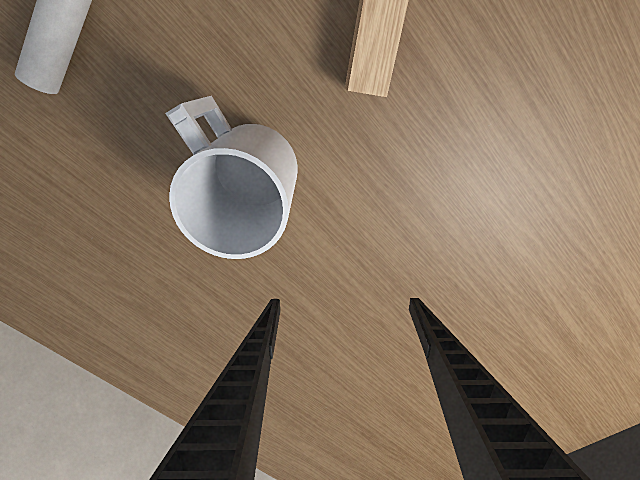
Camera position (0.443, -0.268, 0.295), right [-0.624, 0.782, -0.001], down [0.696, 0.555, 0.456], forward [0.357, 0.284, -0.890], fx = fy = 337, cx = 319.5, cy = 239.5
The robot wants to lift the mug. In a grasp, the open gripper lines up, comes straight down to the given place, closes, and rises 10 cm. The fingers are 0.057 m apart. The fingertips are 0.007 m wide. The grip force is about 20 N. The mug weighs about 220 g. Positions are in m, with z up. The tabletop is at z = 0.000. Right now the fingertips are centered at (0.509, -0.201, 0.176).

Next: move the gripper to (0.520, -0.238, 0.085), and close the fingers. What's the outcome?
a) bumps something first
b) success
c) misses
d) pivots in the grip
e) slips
b

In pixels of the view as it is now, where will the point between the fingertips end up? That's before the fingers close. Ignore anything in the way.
(282, 201)
